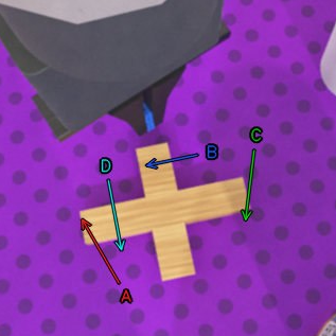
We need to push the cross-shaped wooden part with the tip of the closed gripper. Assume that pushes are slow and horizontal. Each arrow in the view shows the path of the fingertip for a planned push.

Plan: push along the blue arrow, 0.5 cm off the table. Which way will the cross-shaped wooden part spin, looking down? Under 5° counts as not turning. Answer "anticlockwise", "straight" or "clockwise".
anticlockwise
